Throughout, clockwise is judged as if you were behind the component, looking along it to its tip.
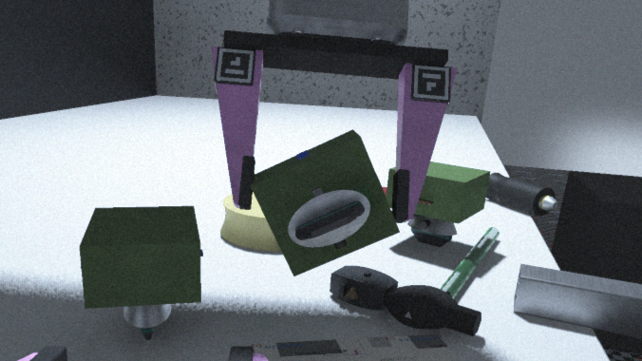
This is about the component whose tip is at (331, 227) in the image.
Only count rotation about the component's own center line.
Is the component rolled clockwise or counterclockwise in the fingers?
Clockwise

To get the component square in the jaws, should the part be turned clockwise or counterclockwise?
Counterclockwise
